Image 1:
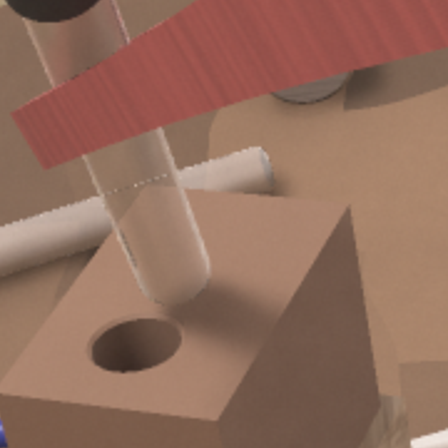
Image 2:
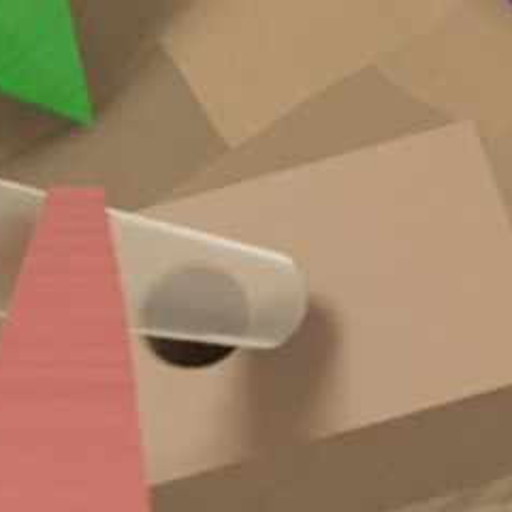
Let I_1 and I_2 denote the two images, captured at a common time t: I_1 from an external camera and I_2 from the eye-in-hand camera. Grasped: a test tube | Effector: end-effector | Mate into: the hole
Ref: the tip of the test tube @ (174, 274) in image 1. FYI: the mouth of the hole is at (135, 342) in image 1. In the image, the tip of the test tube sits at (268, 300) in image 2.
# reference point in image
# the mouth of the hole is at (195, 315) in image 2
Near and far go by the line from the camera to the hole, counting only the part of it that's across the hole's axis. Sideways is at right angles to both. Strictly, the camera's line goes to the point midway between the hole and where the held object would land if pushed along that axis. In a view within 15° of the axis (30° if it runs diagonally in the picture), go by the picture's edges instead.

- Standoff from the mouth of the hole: 6.9 mm
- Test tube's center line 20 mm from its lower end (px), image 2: (182, 284)
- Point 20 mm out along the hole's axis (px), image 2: (166, 250)

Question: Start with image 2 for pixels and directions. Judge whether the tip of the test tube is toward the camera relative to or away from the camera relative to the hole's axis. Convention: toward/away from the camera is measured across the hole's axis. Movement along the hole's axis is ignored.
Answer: Toward

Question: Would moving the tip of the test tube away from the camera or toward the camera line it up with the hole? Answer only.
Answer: Away
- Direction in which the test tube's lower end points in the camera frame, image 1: [0.06, 0.44, 0.89]
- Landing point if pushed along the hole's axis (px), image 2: (274, 321)
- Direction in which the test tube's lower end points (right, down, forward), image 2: [0.45, 0.09, 0.89]
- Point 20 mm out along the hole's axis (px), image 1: (112, 241)

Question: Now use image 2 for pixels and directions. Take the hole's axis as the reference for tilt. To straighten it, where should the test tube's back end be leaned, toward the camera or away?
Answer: It should be leaned away from the camera.

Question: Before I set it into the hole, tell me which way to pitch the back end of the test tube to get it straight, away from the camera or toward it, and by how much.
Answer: Away from the camera by 8°

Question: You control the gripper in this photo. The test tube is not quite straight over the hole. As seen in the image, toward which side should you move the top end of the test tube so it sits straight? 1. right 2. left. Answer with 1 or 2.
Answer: 1

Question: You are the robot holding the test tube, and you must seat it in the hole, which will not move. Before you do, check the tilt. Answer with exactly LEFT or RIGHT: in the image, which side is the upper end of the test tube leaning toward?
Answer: LEFT
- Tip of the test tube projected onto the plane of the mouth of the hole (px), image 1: (182, 308)
